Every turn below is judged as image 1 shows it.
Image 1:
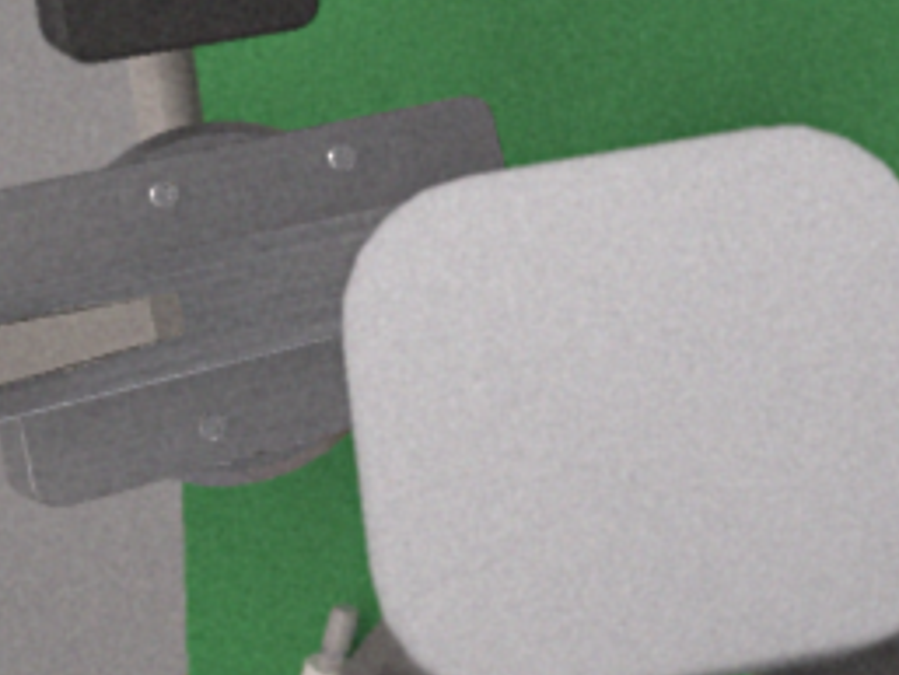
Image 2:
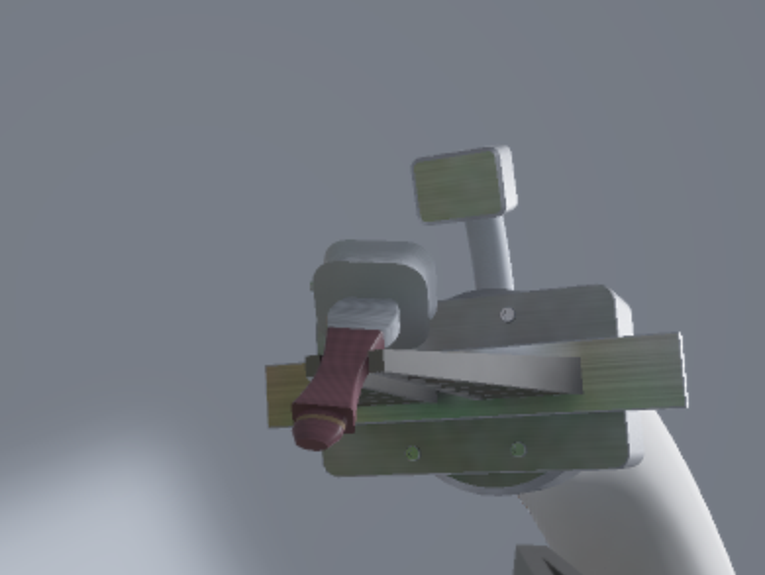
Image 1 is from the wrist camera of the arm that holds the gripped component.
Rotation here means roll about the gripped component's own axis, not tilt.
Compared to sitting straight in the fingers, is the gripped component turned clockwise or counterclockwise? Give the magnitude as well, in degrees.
counterclockwise, 11 degrees
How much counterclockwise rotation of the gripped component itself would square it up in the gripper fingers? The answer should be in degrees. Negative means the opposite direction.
-11
